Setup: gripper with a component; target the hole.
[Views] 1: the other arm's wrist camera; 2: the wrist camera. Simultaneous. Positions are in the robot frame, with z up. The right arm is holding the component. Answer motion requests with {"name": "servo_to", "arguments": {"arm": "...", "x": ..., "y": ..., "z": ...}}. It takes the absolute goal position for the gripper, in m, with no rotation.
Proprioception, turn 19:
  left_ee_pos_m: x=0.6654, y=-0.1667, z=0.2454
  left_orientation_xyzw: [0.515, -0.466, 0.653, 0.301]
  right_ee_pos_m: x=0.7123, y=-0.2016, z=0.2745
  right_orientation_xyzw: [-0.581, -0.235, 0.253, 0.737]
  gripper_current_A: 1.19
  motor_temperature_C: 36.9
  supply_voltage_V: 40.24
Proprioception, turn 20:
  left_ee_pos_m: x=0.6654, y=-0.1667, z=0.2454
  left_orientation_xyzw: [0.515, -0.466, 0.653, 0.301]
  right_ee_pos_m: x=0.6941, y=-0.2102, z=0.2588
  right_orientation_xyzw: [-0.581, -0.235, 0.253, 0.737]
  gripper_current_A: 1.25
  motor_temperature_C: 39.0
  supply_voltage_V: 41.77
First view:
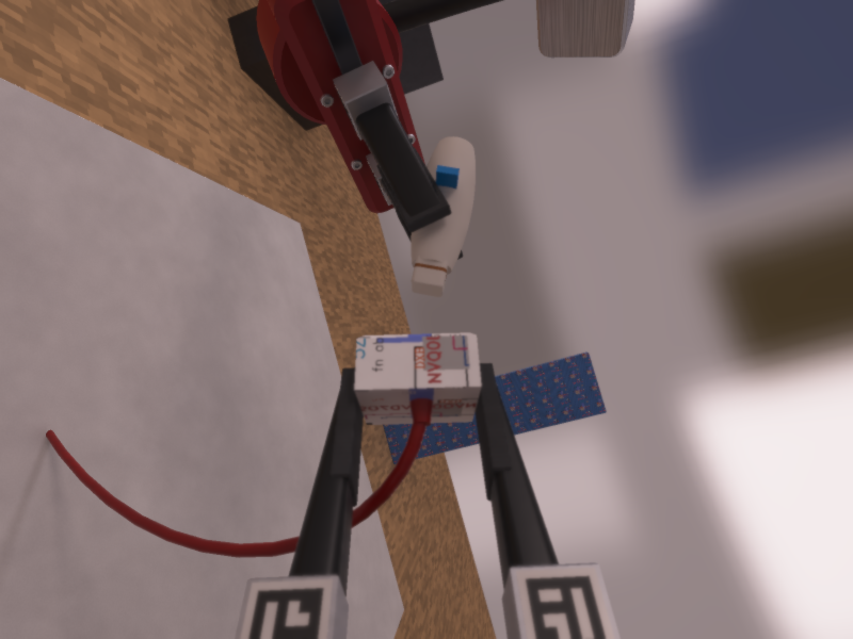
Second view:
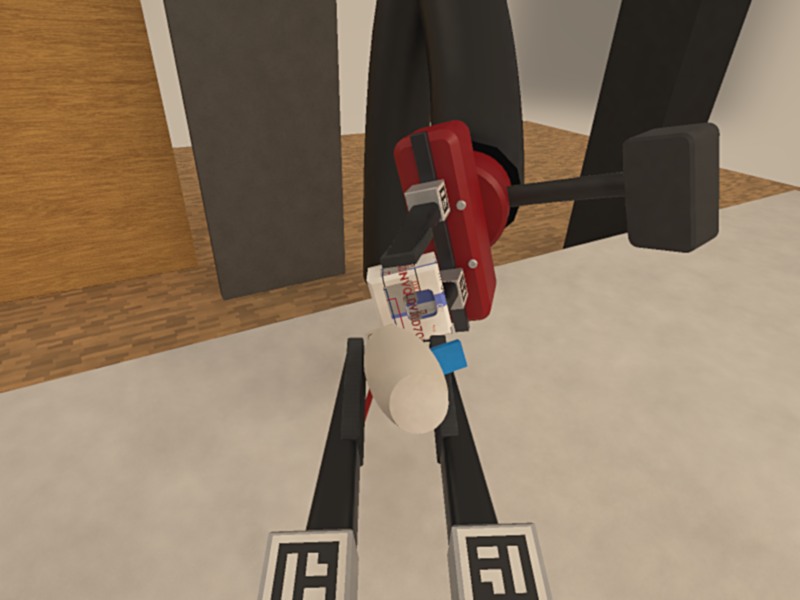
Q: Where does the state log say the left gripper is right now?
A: x=0.6654, y=-0.1667, z=0.2454
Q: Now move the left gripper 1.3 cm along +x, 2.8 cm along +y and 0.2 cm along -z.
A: {"name": "servo_to", "arguments": {"arm": "left", "x": 0.6784, "y": -0.1387, "z": 0.2434}}
